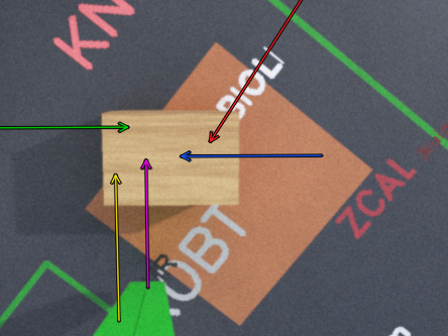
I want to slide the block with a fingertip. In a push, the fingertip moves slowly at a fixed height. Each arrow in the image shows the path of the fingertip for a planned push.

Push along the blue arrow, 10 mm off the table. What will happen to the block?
It slides along with almost no turn.
